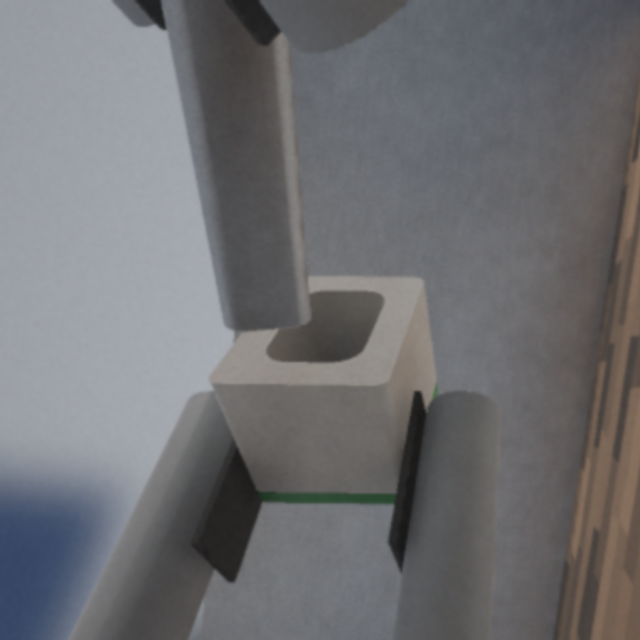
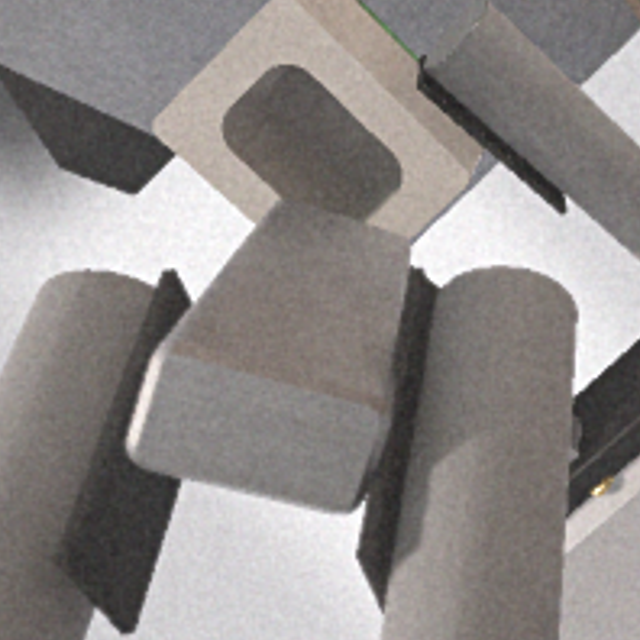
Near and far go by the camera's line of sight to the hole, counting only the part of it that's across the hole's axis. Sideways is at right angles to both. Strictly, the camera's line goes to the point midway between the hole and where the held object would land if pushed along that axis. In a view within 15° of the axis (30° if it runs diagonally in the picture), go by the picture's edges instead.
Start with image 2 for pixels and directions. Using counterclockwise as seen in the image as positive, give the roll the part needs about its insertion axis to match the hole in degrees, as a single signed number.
-26
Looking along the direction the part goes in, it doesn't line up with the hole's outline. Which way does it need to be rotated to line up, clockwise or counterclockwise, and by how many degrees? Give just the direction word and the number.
clockwise 26
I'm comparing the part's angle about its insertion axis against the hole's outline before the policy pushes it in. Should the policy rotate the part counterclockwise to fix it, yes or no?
No.
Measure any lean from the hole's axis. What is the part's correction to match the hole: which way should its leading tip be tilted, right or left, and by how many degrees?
Right, 9 degrees
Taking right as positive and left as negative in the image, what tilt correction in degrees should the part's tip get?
9°
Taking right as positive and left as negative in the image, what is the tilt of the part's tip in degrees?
-9°
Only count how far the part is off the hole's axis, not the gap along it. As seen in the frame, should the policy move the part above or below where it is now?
Above
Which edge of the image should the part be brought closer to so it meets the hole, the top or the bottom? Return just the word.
top
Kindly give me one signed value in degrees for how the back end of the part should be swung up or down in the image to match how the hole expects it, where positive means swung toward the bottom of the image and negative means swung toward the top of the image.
+5°
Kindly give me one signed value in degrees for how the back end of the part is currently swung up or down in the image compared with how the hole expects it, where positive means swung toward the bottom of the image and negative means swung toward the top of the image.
-5°
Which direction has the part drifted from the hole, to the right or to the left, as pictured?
It has drifted to the right.
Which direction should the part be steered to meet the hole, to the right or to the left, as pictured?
It should be steered to the left.
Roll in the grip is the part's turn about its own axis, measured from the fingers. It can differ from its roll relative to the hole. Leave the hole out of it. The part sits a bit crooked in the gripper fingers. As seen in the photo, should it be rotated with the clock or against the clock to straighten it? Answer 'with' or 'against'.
against
